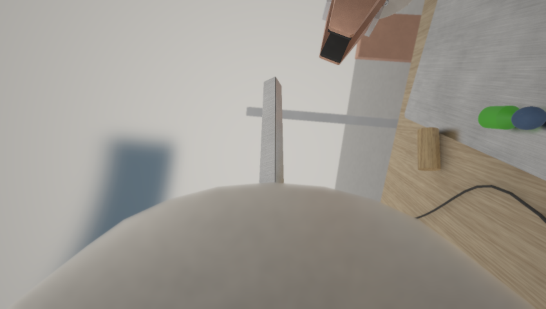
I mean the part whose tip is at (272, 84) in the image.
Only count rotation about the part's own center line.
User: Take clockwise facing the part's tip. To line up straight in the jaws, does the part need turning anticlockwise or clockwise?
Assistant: Anticlockwise
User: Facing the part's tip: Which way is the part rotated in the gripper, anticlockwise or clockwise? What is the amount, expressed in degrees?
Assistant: 29° clockwise
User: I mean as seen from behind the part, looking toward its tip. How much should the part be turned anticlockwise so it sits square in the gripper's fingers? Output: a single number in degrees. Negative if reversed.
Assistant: -29
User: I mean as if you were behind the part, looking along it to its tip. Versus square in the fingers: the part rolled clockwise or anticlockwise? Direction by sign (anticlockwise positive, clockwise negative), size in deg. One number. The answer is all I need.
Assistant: +29
